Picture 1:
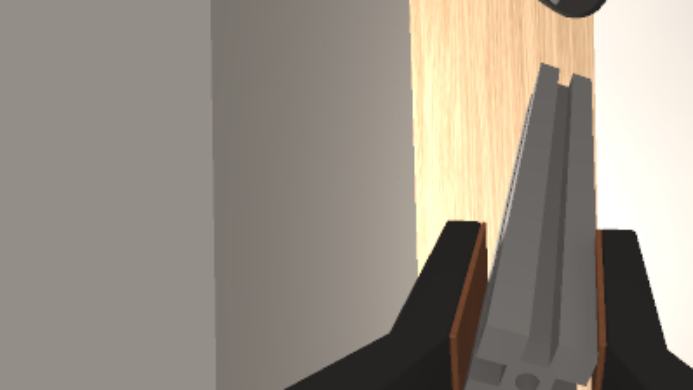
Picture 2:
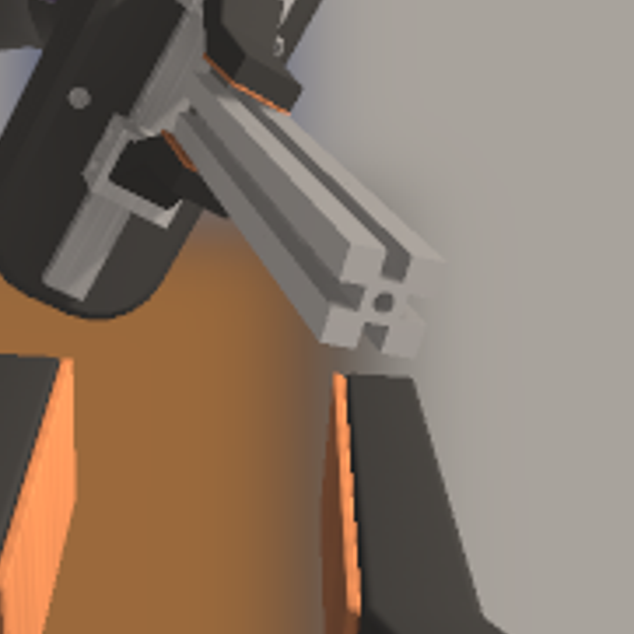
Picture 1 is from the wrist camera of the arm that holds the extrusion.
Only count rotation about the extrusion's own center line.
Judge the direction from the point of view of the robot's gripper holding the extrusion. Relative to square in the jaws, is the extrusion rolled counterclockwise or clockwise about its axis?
clockwise
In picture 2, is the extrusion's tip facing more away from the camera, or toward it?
toward
